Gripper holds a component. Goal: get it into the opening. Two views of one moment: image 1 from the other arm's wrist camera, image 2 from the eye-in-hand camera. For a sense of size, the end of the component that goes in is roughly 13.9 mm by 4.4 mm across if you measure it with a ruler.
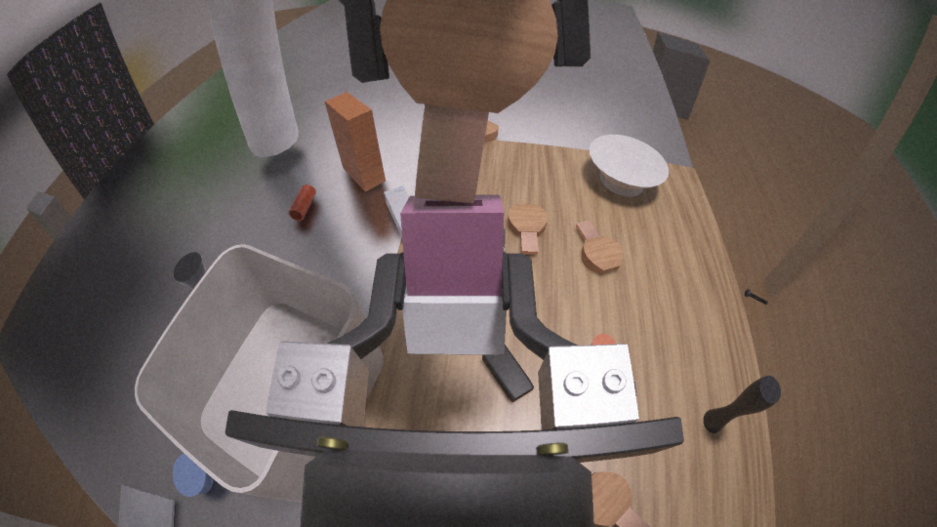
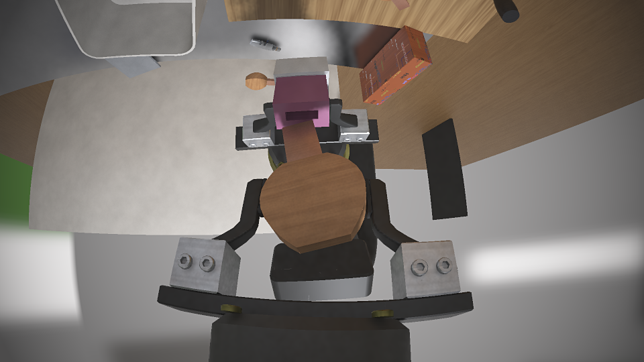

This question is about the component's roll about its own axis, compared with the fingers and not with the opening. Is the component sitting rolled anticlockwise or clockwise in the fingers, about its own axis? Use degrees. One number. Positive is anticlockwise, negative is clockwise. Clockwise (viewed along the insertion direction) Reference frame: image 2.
+7
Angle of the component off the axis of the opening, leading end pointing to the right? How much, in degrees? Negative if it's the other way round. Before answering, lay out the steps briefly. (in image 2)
Leading end at (298, 127)
50 mm back along its center line: (320, 228)
If it were straight, that would be at (298, 230)
The difference has a component of 22.9 px to the right
At about 3.08 px/mm, that's 22.9 / 3.08 = 7.4 mm
Its back end leans asin(7.4 / 50) = 9° that way, so its leading end points to the left
Answer: -9
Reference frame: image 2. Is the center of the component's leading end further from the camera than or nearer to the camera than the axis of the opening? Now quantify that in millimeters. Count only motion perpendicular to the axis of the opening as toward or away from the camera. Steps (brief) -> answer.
Image 2: leading end at (298, 127), opening at (301, 115)
Image 1: leading end at (444, 197), opening at (453, 203)
Let g be the gap along the axis, d the offset away from image 2's camera, and s the offset to the right in image 2
s ≈ -1.6 mm
In image 2 it looks 5.2 mm out along the axis: 0.62 g + 0.78 d + 0.01 s = 5.2
In image 1 it looks 1.3 mm out along the axis: 0.95 g - 0.3 d - 0.04 s = 1.3
Solving: g = 2.7 mm, d = 4.5 mm
Answer: Further, 4.5 mm
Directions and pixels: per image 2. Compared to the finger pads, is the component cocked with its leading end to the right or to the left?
Left
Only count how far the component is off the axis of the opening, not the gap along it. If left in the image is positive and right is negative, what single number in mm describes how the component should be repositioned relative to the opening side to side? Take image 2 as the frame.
-1.6 mm
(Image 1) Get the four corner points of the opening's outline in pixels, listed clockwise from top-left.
(425, 200), (482, 200), (482, 206), (423, 206)
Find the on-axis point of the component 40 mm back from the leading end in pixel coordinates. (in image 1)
(468, 25)
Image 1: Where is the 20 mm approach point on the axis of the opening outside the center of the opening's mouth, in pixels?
(451, 122)
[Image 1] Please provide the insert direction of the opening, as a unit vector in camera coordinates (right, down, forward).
[0.00, 0.88, 0.47]
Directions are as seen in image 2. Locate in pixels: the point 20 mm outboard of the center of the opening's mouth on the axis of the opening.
(301, 147)
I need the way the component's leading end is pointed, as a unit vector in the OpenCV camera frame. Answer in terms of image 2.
[-0.21, -0.80, 0.57]
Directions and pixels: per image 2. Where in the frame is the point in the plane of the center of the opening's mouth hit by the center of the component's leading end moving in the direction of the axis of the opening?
(298, 123)
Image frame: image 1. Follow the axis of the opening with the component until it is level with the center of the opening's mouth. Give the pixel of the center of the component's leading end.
(444, 208)
